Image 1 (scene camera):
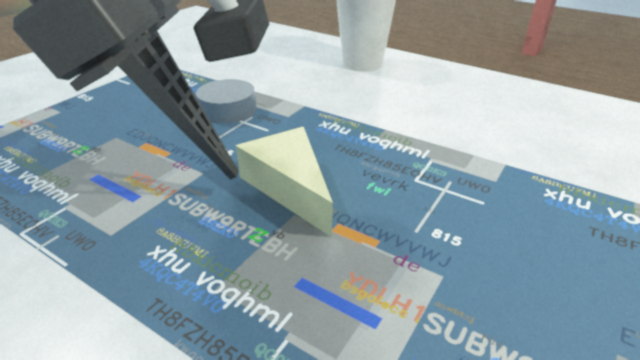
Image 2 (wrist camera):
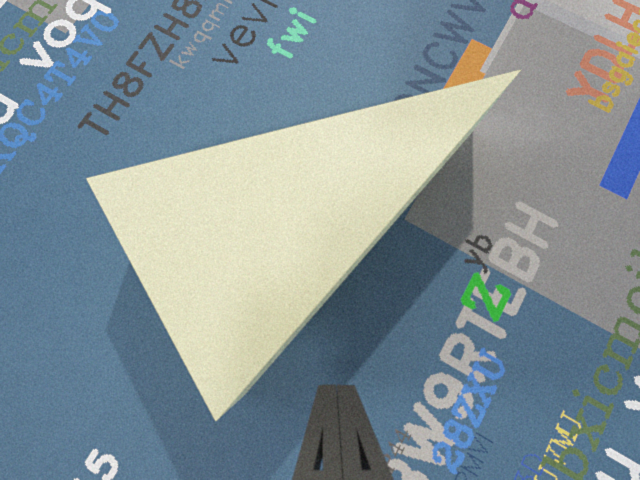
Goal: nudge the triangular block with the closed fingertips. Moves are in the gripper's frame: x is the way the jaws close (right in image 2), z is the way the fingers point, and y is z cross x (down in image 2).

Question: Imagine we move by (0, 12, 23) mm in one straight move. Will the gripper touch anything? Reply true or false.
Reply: true

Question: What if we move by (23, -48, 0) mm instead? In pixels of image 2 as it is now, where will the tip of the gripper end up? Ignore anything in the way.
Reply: (450, 195)

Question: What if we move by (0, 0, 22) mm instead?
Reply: (333, 347)

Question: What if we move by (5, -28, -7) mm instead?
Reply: (362, 300)

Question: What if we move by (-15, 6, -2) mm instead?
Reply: (272, 422)

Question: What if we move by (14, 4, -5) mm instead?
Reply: (398, 424)
